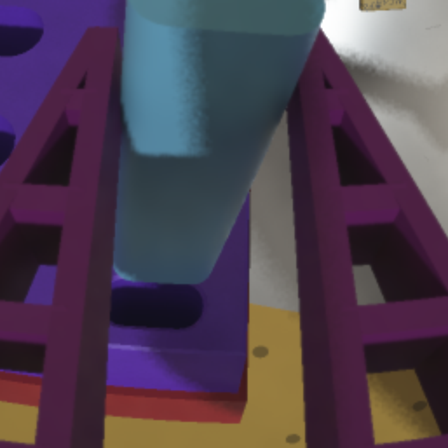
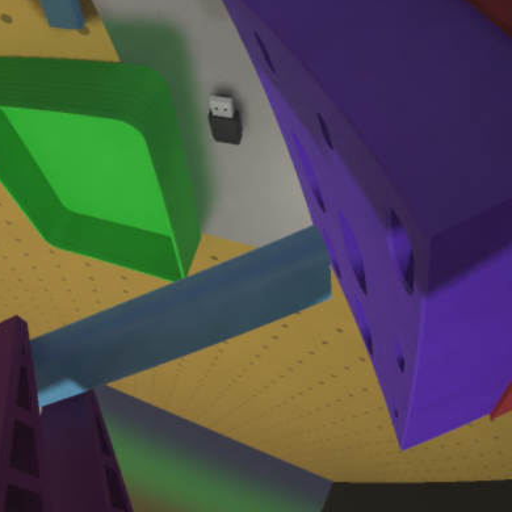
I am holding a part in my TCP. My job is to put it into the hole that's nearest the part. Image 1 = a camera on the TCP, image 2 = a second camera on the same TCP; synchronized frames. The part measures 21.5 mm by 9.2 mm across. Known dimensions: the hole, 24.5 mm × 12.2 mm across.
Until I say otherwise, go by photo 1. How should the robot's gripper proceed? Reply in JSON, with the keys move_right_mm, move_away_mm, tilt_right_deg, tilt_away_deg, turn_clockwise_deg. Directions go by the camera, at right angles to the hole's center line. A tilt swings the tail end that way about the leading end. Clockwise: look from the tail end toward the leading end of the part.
{"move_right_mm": -4.0, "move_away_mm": -2.6, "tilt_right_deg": -6, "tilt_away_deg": 5, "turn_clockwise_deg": 3}
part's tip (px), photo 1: [162, 263]
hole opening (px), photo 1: [151, 302]
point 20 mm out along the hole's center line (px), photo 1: [145, 273]
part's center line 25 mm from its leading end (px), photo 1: [172, 223]
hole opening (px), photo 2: [400, 252]
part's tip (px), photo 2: [322, 263]
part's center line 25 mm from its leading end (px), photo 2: [220, 304]
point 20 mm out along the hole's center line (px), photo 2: [322, 286]
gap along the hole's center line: 18.1 mm
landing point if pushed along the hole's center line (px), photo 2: [392, 231]
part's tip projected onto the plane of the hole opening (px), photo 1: [166, 289]
